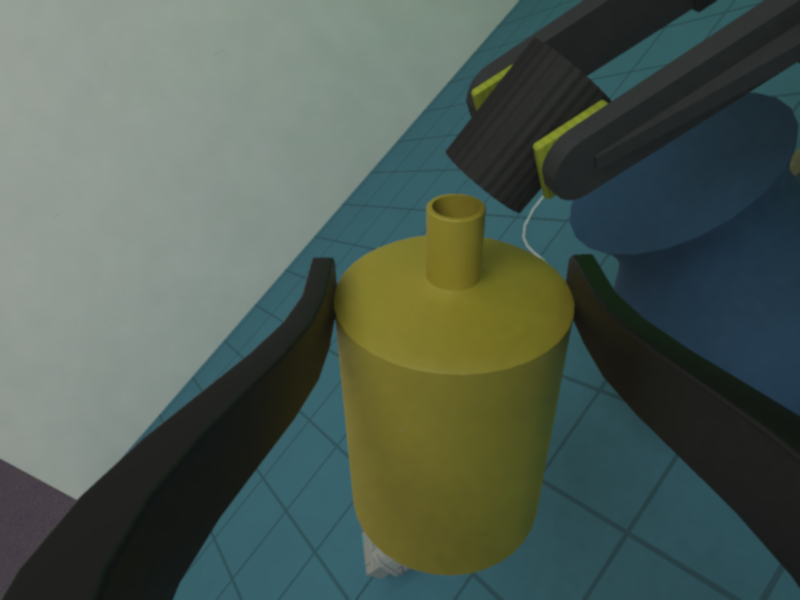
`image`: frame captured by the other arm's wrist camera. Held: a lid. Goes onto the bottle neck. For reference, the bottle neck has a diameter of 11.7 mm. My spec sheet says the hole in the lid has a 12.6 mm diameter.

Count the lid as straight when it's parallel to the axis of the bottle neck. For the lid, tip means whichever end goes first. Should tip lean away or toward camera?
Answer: away
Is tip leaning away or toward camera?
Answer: toward
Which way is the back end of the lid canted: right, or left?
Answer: It's canted right.
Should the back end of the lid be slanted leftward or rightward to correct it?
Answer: It should be slanted leftward.
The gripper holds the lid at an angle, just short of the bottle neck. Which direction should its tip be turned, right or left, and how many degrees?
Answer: Right, 36 degrees
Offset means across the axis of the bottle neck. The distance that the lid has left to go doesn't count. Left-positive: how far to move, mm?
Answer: 5 mm
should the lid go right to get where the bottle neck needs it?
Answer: no
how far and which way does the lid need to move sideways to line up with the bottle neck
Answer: 5 mm left
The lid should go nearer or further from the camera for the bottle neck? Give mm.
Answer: Further, 1 mm.
